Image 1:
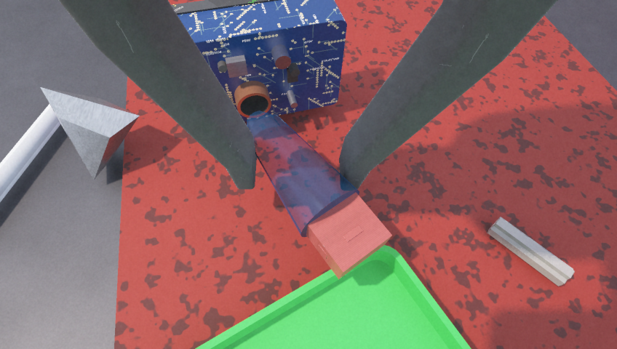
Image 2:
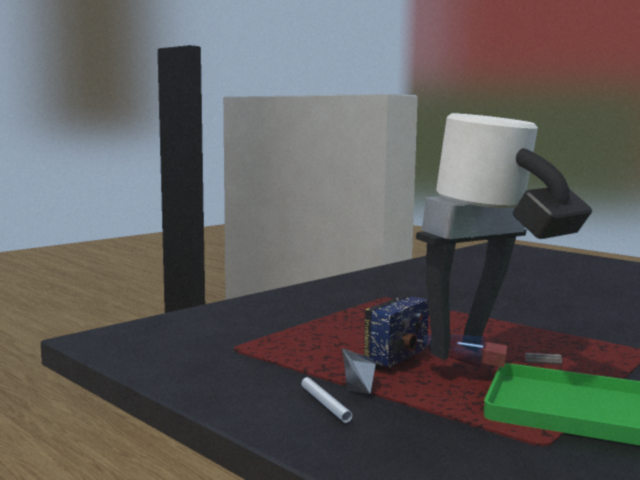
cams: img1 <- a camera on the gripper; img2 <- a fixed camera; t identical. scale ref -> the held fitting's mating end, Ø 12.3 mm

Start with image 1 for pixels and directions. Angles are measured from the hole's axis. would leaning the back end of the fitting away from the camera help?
no

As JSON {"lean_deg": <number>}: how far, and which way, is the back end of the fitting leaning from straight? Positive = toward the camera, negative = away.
{"lean_deg": -7}

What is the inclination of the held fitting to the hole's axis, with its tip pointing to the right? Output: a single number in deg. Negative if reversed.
-20

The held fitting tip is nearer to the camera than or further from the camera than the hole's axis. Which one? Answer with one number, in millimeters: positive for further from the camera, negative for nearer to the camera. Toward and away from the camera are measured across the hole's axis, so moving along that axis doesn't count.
-4.8

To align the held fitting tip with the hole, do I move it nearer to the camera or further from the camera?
further
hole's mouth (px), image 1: (254, 105)
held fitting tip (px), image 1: (254, 118)
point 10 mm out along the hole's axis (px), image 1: (258, 122)
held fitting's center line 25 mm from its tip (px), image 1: (289, 161)
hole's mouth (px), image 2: (412, 342)
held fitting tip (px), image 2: (423, 340)
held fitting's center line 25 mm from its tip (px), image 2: (451, 346)
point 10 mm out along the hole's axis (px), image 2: (422, 345)
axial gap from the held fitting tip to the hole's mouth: 11.2 mm
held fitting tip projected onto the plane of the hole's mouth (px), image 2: (412, 338)
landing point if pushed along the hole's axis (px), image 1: (250, 98)

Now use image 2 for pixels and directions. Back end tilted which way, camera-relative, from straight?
Away from the camera.

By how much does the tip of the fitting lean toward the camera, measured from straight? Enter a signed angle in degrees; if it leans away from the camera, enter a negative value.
21°
